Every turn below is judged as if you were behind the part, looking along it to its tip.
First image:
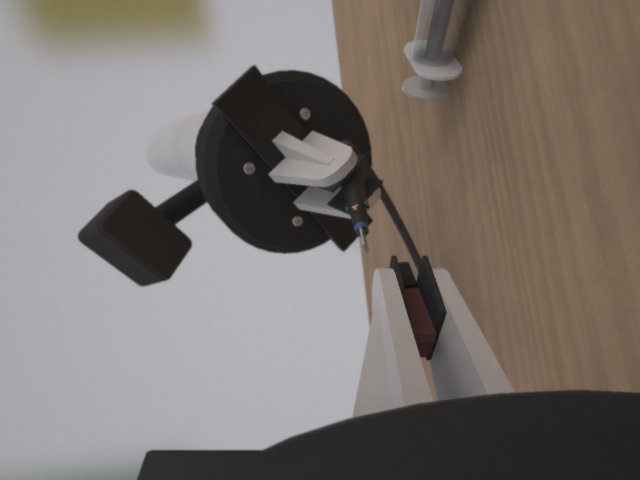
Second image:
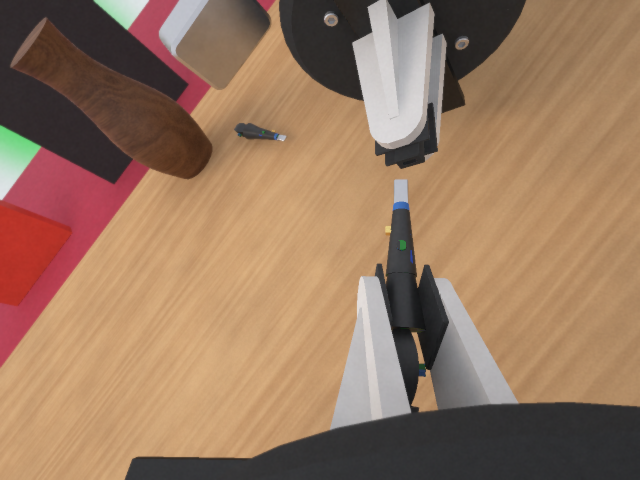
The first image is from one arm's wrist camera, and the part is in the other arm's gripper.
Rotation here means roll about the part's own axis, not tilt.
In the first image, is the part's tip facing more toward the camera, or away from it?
Toward
